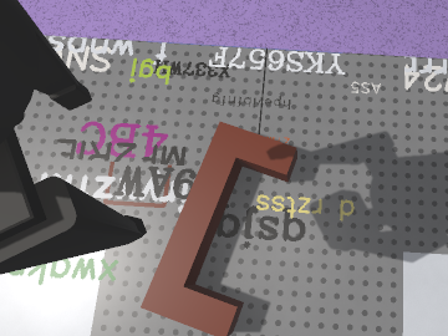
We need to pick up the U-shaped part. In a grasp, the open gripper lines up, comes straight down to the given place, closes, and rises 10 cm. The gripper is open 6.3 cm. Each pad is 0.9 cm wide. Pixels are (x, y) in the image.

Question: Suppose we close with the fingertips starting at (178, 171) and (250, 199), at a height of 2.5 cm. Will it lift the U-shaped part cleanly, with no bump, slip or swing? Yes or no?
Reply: Yes
